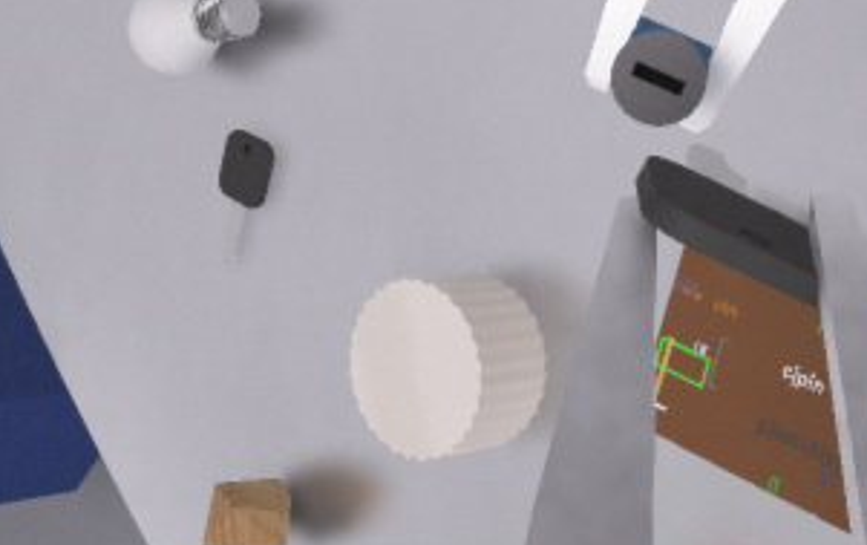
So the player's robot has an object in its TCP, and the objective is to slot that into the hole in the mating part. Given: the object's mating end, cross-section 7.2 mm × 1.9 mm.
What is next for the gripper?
Swing the object's rear end 7° to the left, pivoting on its tip. Roll it 4° anticlockwise, as seen from its rear end. Move the object 7 mm to the left and 9 mm toward the top of the picture. Then slide it straight in.
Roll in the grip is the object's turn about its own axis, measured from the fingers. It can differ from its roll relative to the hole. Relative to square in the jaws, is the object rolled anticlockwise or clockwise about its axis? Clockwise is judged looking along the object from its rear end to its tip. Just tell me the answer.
Clockwise
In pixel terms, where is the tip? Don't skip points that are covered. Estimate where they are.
(711,156)
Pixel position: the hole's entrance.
(658,78)
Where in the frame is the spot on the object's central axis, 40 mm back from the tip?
(747,246)
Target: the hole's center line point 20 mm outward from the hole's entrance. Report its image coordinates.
(649,104)
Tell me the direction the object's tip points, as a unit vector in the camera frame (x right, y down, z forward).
[-0.10, -0.27, 0.96]
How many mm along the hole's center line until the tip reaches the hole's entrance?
Unclear when looking along the axis: about 6 to 27 mm. A look from the side would help.
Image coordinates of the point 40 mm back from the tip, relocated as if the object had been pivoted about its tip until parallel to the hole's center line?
(704,237)
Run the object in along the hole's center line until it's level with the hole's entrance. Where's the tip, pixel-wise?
(712,140)
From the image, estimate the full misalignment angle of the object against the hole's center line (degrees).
7°
